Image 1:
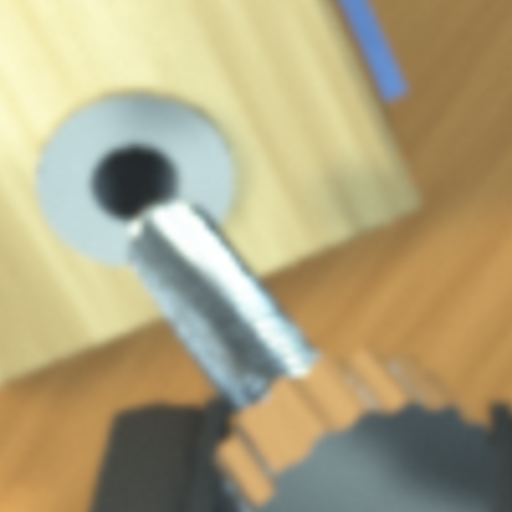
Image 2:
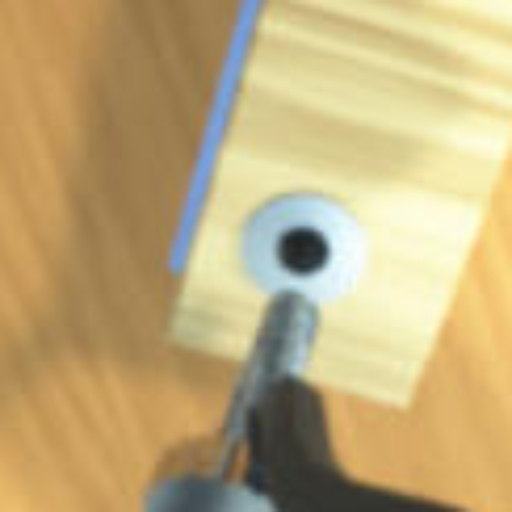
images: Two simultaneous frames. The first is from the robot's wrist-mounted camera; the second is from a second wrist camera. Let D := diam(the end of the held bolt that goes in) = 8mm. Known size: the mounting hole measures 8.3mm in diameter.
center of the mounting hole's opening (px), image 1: (135, 184)
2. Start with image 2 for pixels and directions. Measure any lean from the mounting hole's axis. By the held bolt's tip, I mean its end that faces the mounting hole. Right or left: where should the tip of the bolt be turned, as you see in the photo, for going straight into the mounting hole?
left
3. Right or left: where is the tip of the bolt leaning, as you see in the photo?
right
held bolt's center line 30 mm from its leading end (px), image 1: (317, 441)
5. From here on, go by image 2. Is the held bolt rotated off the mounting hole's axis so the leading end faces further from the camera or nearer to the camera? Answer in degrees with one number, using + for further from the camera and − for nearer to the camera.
-14.9
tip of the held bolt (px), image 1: (169, 239)
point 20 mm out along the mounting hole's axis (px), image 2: (293, 318)
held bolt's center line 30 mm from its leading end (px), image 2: (238, 468)
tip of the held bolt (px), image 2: (295, 309)
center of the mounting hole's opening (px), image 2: (302, 251)
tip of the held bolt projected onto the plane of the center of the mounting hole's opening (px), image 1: (161, 167)
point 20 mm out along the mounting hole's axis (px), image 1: (145, 308)
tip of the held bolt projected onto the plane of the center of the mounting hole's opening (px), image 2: (300, 269)
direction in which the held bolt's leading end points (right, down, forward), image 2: [0.27, -0.61, 0.74]
